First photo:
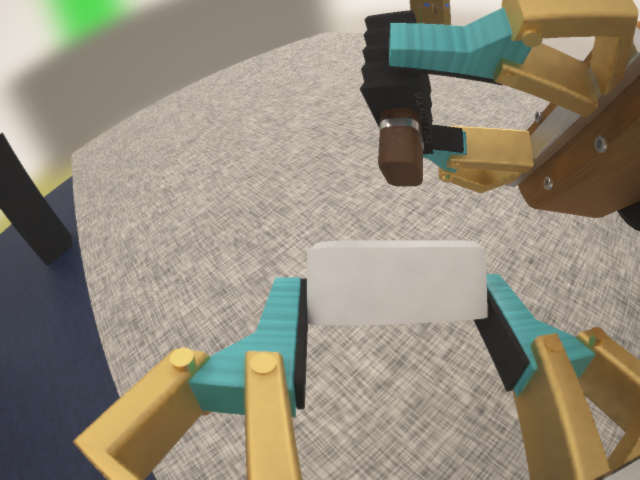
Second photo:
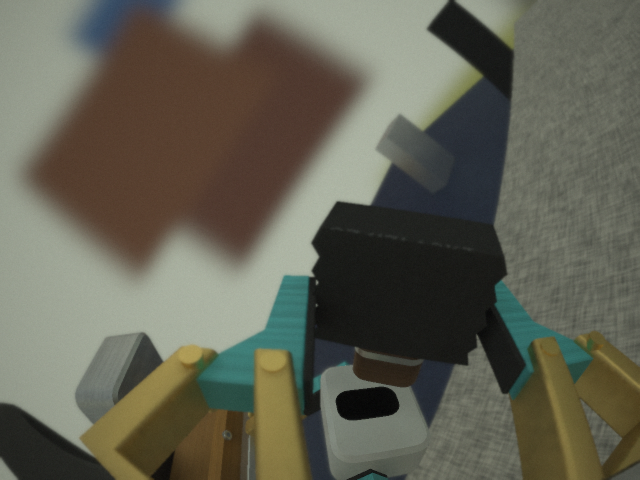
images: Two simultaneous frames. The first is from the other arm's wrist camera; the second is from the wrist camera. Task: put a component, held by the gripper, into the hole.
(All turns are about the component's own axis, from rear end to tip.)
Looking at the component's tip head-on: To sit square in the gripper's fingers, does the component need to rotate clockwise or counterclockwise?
clockwise

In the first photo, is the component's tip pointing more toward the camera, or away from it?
toward

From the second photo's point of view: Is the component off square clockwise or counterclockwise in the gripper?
clockwise
